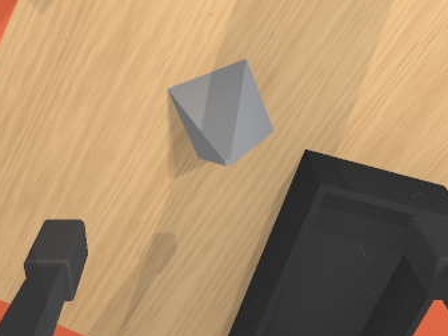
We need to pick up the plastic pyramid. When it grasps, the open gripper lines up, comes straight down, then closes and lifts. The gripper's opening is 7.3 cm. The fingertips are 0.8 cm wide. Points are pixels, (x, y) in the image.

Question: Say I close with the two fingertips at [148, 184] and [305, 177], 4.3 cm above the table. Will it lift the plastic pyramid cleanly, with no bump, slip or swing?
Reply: No.
